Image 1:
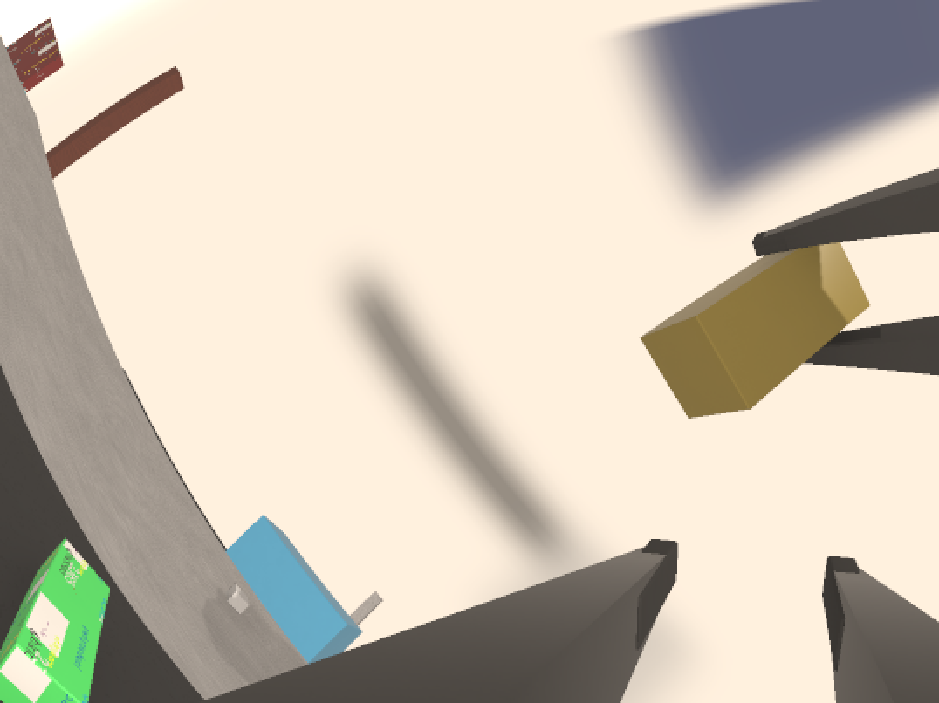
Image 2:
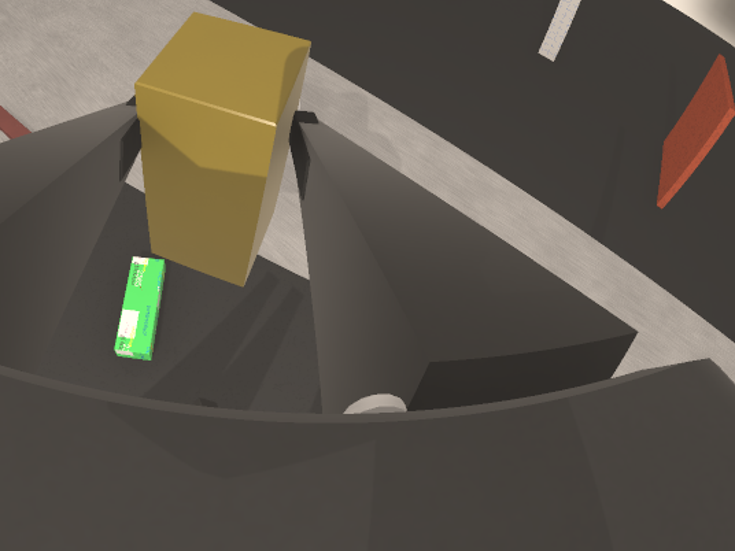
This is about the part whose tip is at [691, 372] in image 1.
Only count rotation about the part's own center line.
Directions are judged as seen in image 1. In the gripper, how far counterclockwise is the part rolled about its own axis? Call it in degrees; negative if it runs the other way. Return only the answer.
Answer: 16
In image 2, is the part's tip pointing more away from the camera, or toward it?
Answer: away
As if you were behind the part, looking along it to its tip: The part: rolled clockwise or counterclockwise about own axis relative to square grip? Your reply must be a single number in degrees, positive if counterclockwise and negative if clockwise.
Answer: -16
